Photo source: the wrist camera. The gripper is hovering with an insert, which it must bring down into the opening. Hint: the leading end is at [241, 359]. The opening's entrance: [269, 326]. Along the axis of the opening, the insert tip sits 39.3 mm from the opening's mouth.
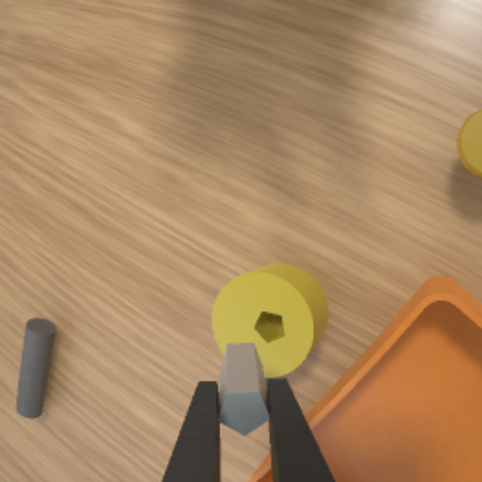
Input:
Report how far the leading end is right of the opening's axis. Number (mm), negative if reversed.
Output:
5.3
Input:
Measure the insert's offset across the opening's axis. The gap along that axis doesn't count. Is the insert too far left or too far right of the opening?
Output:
right
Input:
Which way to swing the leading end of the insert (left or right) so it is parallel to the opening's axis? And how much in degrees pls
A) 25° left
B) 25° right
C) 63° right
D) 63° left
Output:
B
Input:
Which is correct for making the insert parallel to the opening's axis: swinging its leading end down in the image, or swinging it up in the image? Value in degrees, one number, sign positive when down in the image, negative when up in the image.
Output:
2
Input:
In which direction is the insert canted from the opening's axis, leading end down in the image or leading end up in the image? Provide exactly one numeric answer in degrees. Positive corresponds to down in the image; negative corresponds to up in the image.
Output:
-2
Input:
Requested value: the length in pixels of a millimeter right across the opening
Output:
2.4
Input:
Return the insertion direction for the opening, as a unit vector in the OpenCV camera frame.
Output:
[0.40, -0.13, 0.91]
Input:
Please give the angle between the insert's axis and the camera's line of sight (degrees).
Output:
23
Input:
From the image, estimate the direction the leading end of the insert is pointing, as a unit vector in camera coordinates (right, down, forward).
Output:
[-0.02, -0.19, 0.98]
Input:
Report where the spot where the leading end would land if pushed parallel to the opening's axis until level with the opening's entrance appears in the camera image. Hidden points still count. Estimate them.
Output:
[282, 326]
